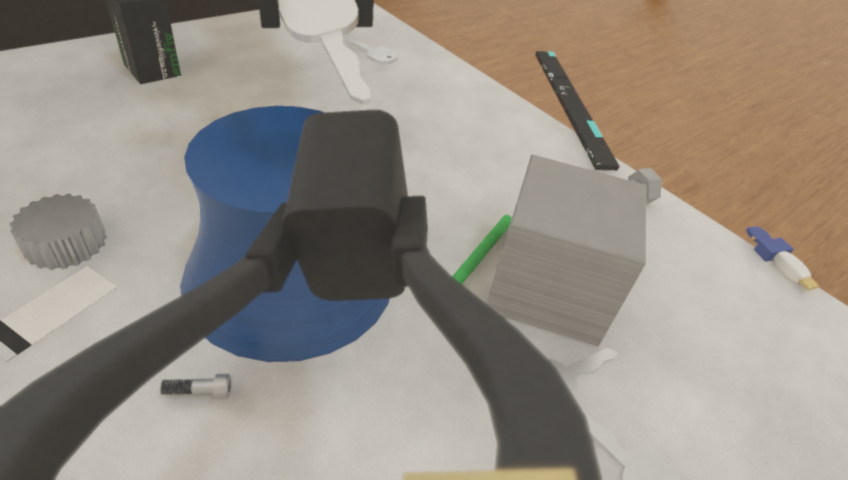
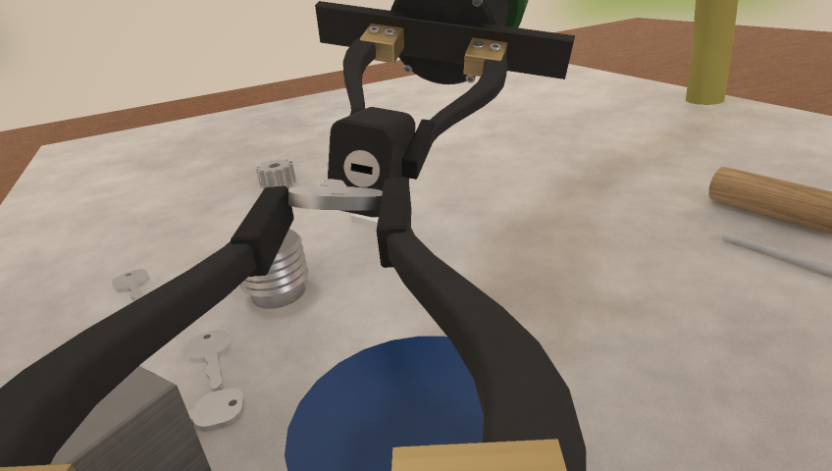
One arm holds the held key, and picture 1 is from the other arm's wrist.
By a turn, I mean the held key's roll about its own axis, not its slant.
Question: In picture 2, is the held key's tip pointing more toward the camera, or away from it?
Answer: Away
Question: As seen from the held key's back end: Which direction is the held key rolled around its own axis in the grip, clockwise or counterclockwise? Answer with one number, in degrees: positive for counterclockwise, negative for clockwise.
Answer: -7
